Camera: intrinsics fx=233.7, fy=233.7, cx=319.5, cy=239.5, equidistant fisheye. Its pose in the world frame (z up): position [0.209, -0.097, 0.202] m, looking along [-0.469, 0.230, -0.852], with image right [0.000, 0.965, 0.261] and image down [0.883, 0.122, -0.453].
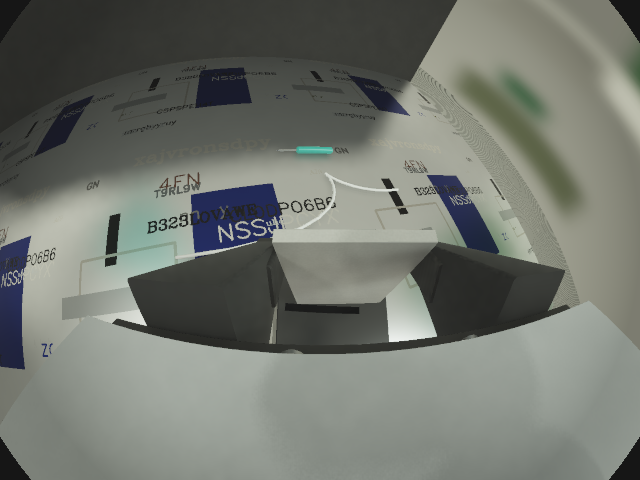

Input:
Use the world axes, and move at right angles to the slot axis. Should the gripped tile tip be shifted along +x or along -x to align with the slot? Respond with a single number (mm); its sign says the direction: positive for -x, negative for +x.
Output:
-3
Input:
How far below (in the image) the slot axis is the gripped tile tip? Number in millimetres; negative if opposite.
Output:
-3
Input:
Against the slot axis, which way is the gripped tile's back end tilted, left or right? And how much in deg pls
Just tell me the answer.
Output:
left, 15.1°
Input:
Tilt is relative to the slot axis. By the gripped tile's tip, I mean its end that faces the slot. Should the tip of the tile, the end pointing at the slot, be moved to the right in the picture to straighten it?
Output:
No
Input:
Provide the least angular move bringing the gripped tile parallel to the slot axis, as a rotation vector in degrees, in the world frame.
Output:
[-15, 0, 0]
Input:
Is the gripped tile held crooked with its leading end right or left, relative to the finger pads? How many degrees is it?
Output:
0.0°
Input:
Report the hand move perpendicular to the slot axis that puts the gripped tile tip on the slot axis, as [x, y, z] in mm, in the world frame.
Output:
[3.1, -5.7, 0.0]
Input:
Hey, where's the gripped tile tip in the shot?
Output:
(338, 300)
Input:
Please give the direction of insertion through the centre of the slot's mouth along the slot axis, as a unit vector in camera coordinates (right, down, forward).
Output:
[-0.26, 0.45, 0.85]
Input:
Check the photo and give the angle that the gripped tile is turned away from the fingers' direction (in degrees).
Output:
50.3°
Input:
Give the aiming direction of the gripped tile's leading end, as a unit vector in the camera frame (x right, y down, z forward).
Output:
[0.00, 0.47, 0.88]
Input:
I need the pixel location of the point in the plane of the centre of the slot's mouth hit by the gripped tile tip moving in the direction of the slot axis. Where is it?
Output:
(331, 305)
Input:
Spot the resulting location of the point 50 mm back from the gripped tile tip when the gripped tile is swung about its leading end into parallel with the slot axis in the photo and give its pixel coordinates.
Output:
(374, 275)
